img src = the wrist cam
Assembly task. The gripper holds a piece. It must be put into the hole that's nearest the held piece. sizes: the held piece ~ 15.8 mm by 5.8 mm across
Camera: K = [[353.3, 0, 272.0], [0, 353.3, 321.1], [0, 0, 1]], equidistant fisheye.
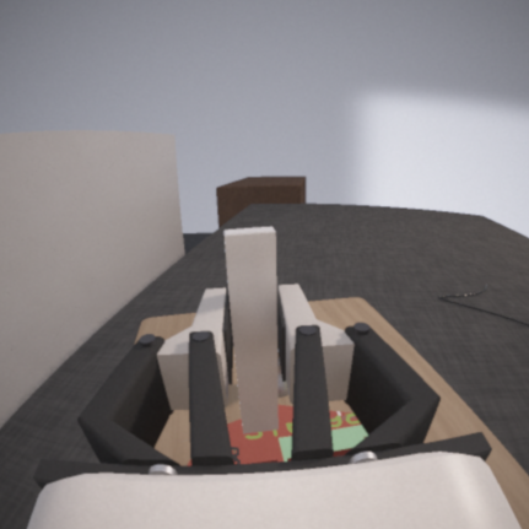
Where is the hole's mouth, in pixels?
(261, 467)
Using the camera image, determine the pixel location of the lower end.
(260, 427)
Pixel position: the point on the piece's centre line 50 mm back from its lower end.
(254, 335)
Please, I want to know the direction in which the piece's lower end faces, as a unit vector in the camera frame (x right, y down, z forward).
[0.02, 0.85, 0.52]
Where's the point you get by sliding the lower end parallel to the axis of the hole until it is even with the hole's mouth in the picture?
(262, 467)
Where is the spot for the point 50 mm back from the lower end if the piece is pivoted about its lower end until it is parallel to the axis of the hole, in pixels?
(254, 329)
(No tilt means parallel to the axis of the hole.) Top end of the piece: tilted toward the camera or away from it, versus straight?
Toward
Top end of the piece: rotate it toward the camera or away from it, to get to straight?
Away
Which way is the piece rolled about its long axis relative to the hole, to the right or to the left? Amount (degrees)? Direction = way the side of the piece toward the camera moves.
0°
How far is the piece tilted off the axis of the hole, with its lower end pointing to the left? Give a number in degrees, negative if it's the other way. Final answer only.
0
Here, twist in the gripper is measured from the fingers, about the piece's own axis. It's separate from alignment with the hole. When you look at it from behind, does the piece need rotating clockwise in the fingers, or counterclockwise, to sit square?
clockwise
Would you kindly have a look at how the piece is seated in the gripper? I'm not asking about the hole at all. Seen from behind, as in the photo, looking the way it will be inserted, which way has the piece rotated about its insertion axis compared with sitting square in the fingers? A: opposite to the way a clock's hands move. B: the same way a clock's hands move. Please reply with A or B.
A
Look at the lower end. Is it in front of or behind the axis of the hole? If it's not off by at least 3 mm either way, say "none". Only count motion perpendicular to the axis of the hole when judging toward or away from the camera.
none
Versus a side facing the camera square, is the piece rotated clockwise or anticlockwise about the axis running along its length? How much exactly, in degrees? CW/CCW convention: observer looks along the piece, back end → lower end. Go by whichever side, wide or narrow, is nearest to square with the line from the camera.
Anticlockwise, 5°
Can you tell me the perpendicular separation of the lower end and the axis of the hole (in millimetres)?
0.7 mm
